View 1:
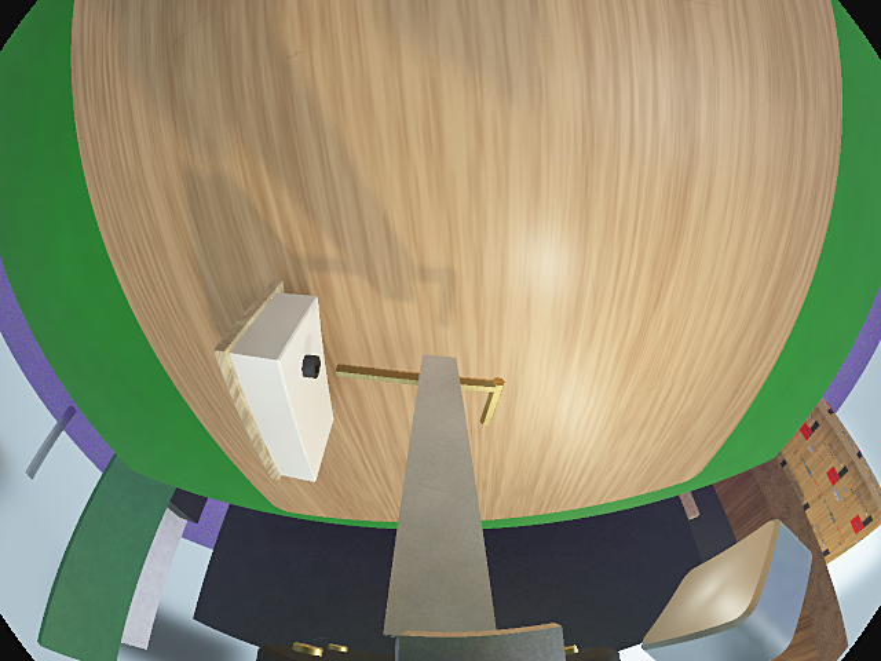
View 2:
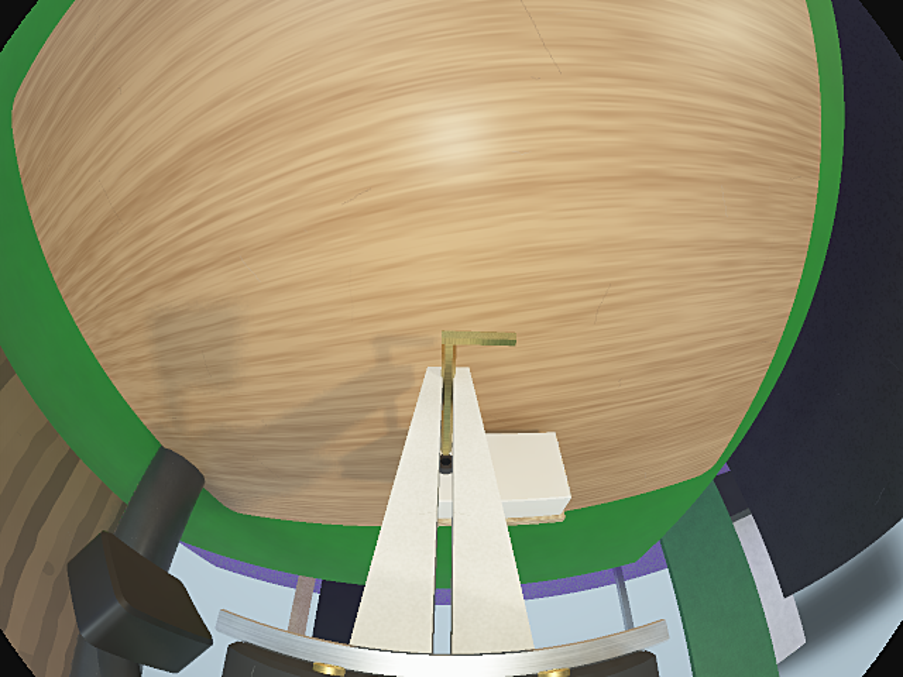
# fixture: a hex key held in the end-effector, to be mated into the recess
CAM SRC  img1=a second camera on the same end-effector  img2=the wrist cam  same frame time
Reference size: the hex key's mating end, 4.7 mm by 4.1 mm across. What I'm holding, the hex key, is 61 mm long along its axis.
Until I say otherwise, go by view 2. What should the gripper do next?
It's lined up and straight, so push it straight in.
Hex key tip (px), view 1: (337, 369)
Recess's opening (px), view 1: (317, 367)
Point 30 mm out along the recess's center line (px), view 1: (397, 376)
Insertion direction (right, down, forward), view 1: [-0.99, -0.10, -0.06]
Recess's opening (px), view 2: (445, 461)
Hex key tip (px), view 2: (446, 451)
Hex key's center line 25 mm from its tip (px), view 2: (447, 412)
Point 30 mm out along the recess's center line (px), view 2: (446, 417)
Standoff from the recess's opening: 7.8 mm
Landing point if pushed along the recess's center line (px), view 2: (445, 461)
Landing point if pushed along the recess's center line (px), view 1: (317, 367)
